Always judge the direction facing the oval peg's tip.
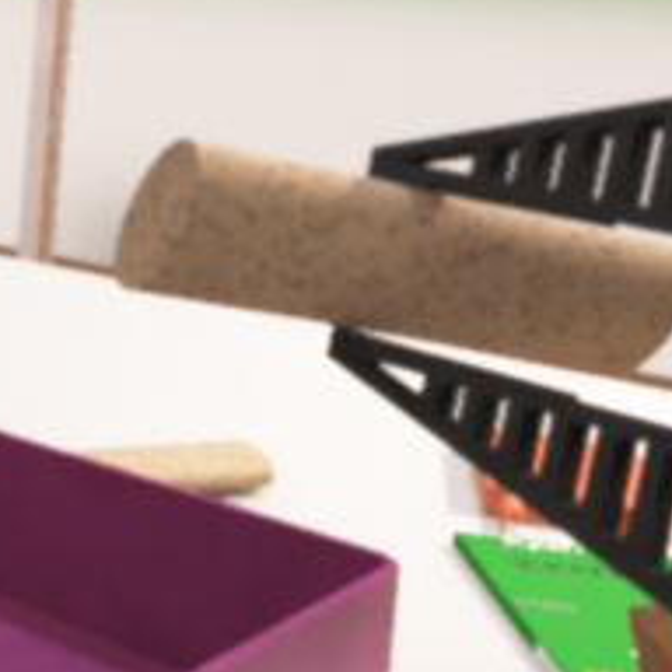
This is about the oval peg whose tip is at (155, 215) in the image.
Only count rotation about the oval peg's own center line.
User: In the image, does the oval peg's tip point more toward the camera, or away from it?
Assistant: toward
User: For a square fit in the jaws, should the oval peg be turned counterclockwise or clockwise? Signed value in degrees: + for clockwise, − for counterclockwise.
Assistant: -24.5
